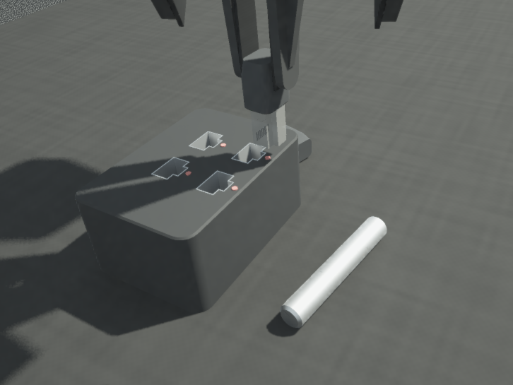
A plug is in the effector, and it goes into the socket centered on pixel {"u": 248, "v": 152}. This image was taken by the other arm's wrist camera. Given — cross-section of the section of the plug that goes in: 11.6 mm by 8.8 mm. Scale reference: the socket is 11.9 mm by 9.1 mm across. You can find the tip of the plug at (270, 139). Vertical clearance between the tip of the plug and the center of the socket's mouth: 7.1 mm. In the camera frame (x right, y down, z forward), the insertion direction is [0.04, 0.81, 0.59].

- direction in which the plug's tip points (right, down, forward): [0.04, 0.81, 0.59]
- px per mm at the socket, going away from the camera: 1.4
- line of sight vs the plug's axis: 59°
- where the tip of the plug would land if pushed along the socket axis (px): (271, 155)

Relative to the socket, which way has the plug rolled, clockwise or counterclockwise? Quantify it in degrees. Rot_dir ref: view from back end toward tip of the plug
4° clockwise

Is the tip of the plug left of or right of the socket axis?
right

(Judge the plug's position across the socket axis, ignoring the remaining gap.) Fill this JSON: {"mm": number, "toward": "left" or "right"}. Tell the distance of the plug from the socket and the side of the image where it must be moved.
{"mm": 9, "toward": "left"}

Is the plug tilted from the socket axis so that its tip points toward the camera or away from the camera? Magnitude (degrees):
0°

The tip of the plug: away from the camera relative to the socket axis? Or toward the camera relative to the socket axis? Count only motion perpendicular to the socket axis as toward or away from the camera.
toward

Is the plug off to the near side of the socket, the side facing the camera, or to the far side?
near

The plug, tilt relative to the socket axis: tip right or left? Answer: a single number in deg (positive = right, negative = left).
0
